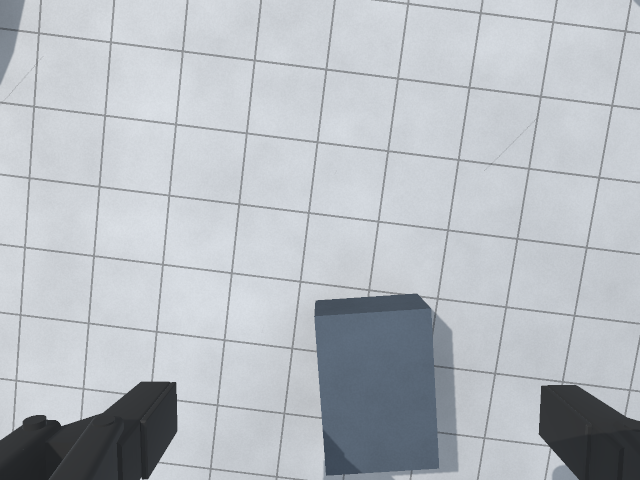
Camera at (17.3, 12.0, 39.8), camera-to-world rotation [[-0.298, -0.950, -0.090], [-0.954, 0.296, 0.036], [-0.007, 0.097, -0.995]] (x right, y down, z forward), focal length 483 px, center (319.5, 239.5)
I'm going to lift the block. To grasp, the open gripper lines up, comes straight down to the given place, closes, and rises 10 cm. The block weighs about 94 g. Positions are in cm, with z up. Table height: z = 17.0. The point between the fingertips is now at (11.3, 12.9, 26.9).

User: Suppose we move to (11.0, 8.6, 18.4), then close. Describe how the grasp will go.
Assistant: A finger hits the block on the way in.

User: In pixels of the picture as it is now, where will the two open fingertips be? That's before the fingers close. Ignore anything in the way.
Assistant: (326, 303) and (550, 304)

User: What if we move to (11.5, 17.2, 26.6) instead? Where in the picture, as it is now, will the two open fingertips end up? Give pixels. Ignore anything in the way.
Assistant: (37, 438) and (388, 441)

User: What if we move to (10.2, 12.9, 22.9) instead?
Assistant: (219, 386) and (498, 388)

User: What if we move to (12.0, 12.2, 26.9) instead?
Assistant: (194, 375) and (558, 378)

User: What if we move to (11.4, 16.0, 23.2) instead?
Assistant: (124, 383) and (407, 385)

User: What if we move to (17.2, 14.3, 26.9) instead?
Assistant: (56, 220) and (431, 222)

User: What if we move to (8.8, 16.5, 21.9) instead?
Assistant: (148, 434) and (408, 437)

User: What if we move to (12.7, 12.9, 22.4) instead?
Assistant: (201, 319) and (475, 321)

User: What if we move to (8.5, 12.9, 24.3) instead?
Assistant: (227, 449) and (526, 452)
